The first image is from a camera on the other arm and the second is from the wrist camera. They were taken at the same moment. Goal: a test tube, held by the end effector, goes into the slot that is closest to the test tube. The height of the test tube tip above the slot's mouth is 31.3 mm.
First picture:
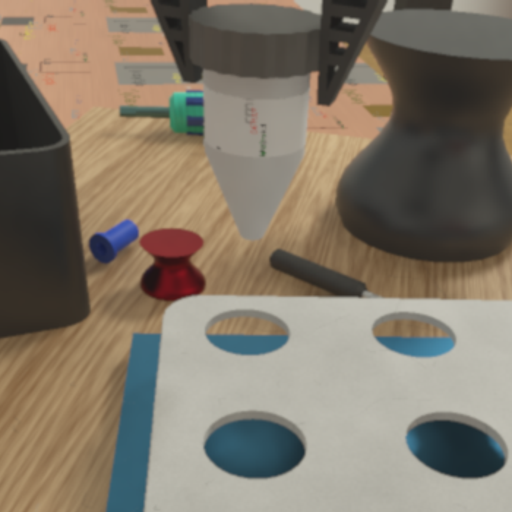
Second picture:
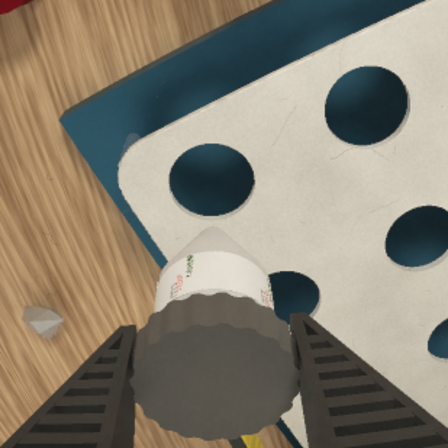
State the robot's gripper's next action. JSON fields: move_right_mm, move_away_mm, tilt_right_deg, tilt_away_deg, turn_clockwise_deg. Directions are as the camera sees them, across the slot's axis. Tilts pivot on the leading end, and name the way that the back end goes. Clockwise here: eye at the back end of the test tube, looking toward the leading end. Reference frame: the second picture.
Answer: {"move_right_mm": 0.0, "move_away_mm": 0.2, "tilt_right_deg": 0, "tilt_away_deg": 0, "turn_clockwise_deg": 0}

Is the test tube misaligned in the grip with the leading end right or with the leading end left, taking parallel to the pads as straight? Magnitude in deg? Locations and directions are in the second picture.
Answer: Right, 1°
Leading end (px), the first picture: (251, 235)
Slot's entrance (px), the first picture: (247, 331)
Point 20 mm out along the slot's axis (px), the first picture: (250, 272)
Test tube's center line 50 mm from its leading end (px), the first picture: (258, 34)
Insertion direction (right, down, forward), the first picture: [-0.05, 0.76, 0.65]
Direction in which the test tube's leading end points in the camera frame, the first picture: [-0.04, 0.75, 0.66]
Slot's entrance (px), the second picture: (211, 183)
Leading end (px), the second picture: (212, 237)
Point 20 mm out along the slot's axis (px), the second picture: (212, 216)
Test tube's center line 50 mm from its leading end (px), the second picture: (215, 375)
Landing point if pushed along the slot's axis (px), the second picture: (211, 182)
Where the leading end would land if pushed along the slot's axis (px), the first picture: (247, 331)
